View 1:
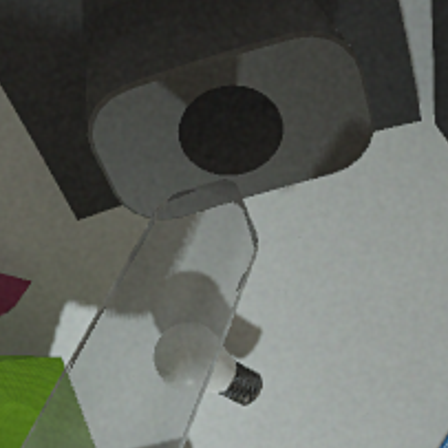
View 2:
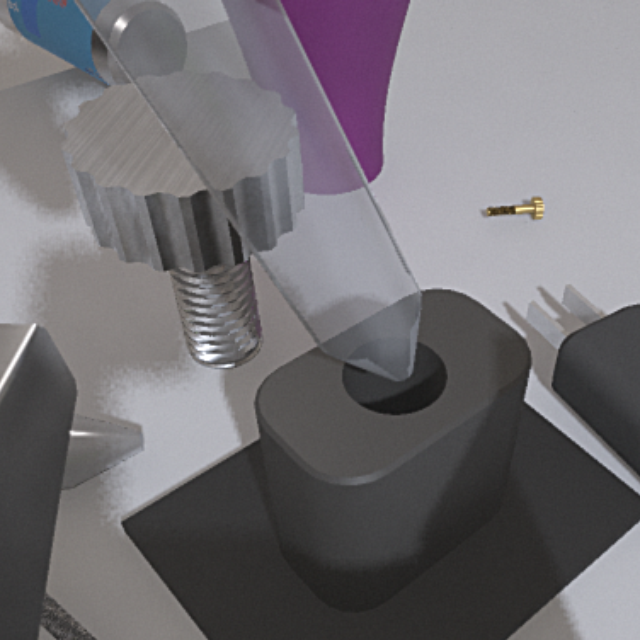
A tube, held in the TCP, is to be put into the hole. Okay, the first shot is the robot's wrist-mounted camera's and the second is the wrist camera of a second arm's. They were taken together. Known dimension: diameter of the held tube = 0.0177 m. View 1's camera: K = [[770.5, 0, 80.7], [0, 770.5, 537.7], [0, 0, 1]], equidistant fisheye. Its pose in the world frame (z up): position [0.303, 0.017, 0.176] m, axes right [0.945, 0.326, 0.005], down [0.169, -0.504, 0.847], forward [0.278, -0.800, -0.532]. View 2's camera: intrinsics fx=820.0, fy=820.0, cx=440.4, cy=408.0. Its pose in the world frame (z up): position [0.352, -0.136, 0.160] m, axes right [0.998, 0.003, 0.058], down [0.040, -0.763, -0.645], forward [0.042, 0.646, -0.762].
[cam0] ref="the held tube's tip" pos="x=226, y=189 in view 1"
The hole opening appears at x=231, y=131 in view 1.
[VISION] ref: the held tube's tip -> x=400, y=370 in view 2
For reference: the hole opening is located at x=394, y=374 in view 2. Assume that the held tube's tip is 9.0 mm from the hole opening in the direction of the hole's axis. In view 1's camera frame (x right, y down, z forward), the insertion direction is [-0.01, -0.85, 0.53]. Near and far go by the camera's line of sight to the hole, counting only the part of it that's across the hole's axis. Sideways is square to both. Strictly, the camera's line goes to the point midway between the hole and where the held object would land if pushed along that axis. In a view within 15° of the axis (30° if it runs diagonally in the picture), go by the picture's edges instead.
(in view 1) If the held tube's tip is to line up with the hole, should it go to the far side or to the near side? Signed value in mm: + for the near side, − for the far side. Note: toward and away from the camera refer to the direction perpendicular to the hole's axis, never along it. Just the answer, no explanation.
+6.2

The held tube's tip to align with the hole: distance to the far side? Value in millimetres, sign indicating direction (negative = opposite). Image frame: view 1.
-6.2

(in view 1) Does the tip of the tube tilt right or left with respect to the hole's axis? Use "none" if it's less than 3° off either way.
right

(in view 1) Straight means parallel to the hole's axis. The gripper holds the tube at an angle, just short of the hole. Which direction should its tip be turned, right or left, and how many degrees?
Left, 20.1 degrees
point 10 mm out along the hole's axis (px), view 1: x=240, y=158
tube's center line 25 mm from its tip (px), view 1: x=189, y=268
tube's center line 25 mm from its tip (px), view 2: x=342, y=272
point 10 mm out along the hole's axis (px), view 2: x=395, y=335
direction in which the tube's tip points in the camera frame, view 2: [0.29, 0.52, 0.81]
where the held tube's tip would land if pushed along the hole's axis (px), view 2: x=399, y=405
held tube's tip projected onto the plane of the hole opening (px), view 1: x=219, y=164

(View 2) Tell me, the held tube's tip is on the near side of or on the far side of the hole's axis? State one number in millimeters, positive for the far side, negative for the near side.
-7.3

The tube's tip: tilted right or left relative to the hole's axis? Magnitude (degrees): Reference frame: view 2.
20.2° right

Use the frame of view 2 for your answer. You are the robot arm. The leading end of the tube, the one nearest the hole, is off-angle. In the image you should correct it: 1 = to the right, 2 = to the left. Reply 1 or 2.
2
